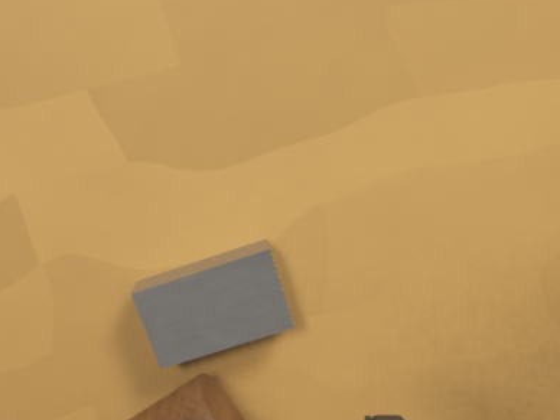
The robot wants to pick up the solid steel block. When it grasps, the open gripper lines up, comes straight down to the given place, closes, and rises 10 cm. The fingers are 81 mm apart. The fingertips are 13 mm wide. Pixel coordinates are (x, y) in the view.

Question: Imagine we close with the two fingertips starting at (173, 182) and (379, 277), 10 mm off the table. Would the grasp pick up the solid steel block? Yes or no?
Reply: No
